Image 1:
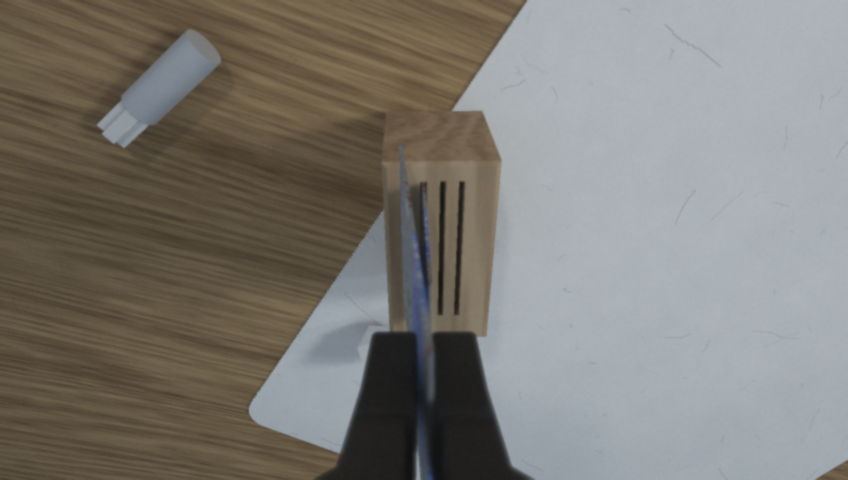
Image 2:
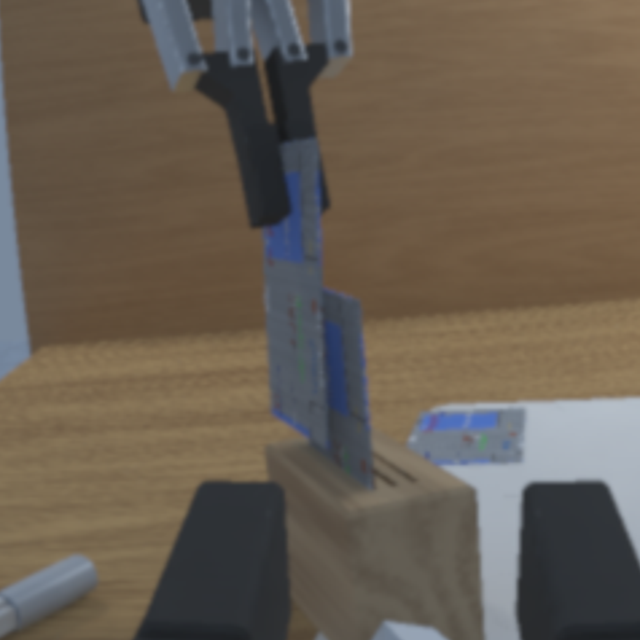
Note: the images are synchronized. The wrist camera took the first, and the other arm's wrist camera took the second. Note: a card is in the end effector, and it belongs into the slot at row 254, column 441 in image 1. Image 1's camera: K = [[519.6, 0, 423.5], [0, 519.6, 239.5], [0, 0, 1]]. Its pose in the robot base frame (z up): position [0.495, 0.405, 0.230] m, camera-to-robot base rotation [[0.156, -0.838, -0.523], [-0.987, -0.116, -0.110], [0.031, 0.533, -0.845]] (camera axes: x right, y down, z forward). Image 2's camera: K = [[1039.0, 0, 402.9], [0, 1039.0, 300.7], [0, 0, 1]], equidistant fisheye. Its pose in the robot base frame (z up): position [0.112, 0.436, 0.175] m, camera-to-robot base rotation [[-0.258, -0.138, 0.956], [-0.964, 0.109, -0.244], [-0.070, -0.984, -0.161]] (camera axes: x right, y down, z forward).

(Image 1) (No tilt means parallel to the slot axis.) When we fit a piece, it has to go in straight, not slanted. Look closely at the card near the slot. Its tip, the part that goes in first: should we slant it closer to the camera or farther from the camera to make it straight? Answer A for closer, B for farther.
A
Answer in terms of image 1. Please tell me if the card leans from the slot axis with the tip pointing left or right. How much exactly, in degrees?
3° left
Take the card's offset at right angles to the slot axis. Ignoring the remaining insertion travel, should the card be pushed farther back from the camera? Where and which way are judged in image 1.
Yes.
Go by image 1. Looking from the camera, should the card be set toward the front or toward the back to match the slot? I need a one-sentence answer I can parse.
It should be set toward the back.
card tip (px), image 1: (402, 226)
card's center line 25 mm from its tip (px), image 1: (407, 270)
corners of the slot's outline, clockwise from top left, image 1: (439, 183), (445, 183), (442, 314), (437, 314)
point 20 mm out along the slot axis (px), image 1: (445, 290)
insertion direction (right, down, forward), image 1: [-0.03, -0.53, 0.85]
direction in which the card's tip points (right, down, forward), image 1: [-0.09, -0.51, 0.86]
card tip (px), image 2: (297, 430)
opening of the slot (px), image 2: (358, 459)
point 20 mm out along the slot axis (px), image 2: (352, 394)
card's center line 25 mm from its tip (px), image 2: (293, 348)
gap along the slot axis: 7 mm
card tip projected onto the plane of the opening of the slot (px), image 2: (300, 453)
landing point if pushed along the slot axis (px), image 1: (403, 214)
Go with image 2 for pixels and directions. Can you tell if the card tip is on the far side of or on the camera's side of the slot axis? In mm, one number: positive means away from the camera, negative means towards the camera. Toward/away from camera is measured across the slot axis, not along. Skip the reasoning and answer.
11
